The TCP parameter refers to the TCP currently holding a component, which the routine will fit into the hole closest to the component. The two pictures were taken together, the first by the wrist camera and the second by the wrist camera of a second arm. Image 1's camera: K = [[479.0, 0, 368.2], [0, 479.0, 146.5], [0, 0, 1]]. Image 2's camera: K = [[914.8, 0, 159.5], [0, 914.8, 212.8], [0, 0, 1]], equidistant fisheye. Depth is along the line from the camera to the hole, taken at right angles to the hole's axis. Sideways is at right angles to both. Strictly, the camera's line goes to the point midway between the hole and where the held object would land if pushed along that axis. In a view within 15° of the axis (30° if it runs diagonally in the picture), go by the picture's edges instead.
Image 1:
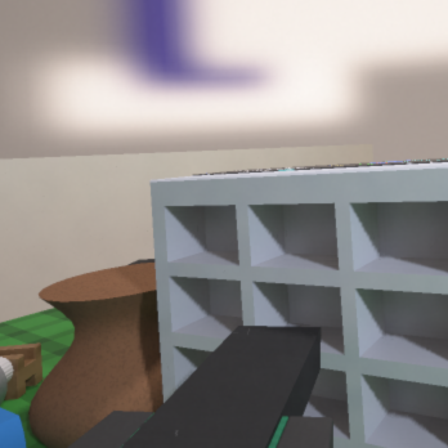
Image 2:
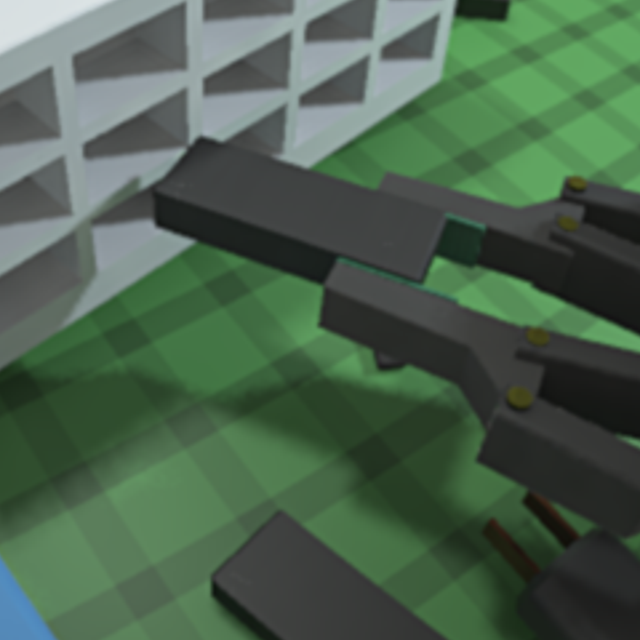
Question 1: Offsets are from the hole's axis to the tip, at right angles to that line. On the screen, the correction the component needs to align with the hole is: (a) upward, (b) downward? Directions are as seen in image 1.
(a) upward

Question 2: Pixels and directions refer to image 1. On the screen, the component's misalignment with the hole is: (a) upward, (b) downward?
(b) downward

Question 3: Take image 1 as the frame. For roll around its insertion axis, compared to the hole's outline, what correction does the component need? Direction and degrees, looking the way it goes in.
Counterclockwise 3°

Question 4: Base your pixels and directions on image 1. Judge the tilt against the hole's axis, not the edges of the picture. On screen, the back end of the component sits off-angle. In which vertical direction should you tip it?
Up

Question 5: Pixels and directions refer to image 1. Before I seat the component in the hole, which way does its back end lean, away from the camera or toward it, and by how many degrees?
Toward the camera, by 19 degrees.

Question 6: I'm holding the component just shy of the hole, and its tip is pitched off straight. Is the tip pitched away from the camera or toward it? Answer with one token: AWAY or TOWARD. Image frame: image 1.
AWAY

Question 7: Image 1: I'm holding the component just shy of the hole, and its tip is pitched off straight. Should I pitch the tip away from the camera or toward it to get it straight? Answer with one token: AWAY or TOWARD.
TOWARD
